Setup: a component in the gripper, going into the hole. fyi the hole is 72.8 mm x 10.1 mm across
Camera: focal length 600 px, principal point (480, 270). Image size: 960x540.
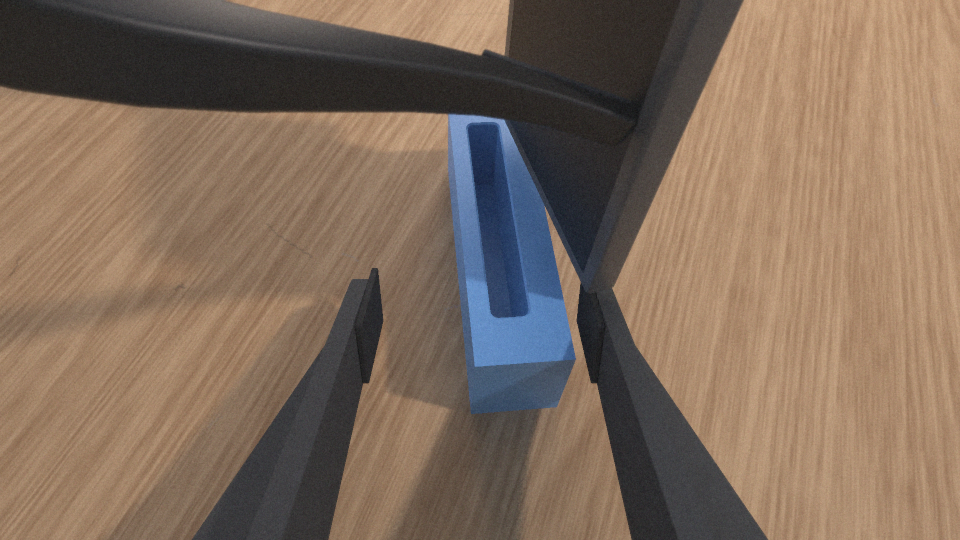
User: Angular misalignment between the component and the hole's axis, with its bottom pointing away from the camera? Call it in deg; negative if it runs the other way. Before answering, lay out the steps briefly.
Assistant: If it were straight, the component would be seen about 42° from end-on
It's seen about 41° from end-on
Its top leans 42 - 41 = 1° nearer to the camera, so its bottom points further from the camera
So: 1
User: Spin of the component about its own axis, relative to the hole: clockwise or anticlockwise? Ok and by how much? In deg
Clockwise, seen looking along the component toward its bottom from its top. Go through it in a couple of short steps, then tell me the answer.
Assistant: Across its bottom, its midline runs from (541, 193) to (560, 189)
Matched to the hole, that would run from (540, 191) to (560, 190)
So it's rolled about 12° anticlockwise
So: Anticlockwise, 12°
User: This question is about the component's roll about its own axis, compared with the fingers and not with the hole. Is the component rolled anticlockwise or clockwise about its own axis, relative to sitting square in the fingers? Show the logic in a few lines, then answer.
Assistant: Across its bottom, its midline runs from (541, 193) to (560, 189)
Square in the fingers, that would run from (540, 191) to (560, 190)
So it's rolled about 12° anticlockwise
So: Anticlockwise
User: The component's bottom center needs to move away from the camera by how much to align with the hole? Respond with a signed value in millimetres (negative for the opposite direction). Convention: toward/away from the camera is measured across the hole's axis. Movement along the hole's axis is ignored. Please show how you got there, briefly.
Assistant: Bottom at (550, 191), hole at (495, 208)
Gap along the axis ≈ 5.9 mm
Pushed straight in, it lands at (548, 204)
Its miss has a component of 11.9 px further from the camera
Scale that way ≈ 2.58 px/mm
Offset = 11.9 / 2.58 = 4.6 mm
So: -4.6
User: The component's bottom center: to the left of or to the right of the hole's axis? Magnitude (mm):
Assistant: Right, 15.3 mm
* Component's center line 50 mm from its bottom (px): (583, 43)
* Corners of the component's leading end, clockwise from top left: (503, 112), (520, 109), (608, 286), (588, 291)
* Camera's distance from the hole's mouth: 17.8 cm
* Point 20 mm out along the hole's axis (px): (499, 160)
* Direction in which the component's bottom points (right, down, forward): [-0.04, 0.54, 0.84]
